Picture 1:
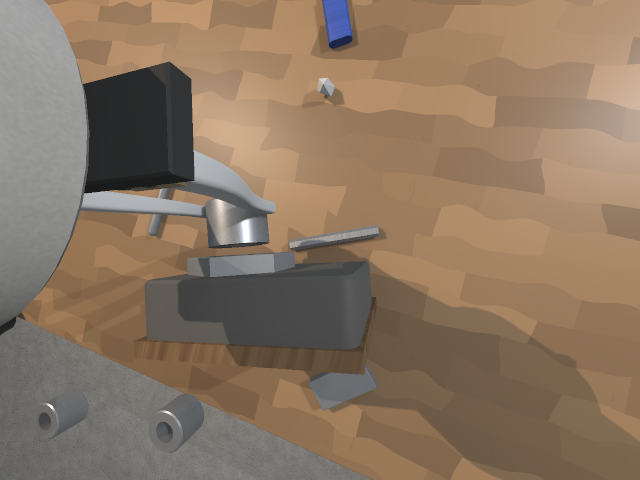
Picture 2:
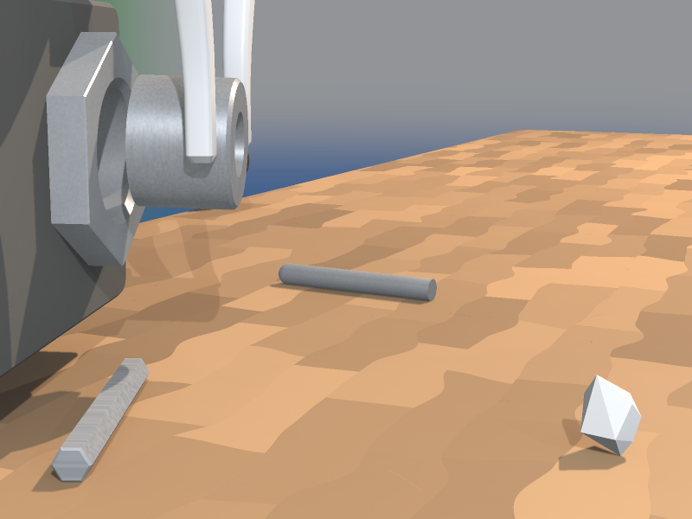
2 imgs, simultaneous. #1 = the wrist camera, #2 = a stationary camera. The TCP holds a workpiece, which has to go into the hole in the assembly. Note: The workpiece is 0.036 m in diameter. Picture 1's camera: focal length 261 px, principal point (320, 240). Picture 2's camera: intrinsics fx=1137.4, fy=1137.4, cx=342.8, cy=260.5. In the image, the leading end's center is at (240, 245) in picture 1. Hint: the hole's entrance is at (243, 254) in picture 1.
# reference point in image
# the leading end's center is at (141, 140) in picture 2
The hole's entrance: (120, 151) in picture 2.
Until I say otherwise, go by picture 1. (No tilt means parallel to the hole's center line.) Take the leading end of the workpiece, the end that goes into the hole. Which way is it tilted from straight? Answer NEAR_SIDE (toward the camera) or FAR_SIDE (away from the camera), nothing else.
NEAR_SIDE
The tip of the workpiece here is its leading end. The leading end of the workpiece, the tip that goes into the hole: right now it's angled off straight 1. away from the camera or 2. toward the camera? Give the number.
2
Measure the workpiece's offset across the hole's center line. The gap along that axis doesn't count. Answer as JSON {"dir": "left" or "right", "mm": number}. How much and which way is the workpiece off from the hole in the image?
{"dir": "left", "mm": 2}
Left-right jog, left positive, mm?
-2 mm
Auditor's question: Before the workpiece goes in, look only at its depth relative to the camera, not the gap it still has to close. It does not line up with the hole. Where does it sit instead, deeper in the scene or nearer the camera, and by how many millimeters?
Nearer the camera, 2 mm
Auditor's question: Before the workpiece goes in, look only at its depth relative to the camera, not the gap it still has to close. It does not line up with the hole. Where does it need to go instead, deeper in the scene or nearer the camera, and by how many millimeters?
Deeper in the scene, 2 mm
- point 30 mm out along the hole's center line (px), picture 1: (241, 207)
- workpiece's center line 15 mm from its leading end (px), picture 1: (238, 221)
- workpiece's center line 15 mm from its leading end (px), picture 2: (195, 142)
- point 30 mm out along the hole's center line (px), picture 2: (227, 153)
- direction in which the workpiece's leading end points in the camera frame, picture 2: [-1.00, -0.04, 0.05]
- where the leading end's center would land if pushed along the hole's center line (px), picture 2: (120, 140)
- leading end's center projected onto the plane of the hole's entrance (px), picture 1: (240, 254)
